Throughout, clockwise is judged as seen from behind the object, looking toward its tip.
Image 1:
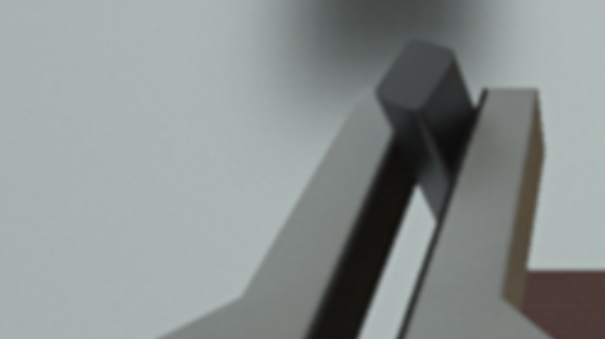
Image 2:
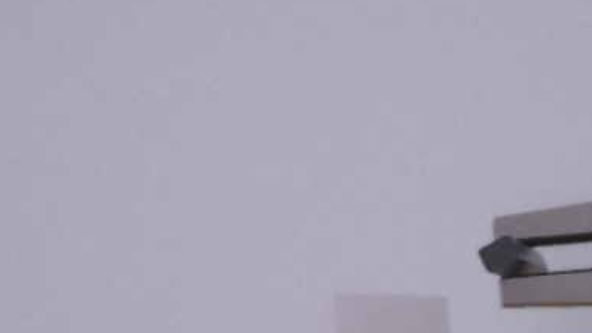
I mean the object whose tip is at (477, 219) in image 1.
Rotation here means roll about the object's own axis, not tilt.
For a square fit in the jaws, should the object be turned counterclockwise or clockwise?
Counterclockwise
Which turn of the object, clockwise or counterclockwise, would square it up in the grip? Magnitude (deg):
Counterclockwise, 20°
